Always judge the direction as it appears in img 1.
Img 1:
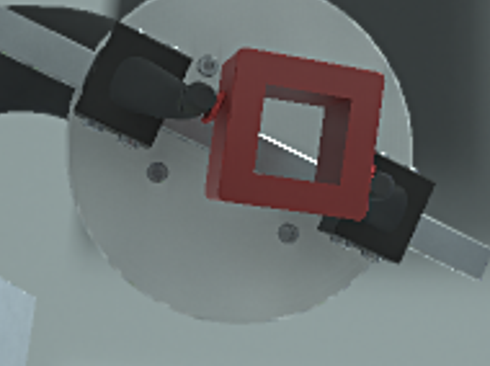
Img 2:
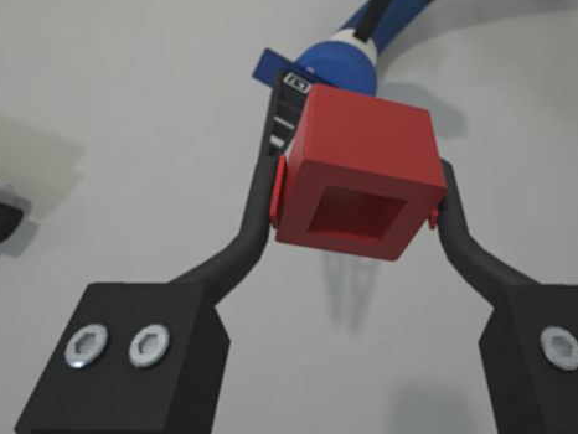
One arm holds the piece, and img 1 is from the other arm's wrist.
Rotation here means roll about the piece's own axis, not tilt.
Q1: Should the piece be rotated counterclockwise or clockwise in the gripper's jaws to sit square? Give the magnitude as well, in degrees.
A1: clockwise, 17°
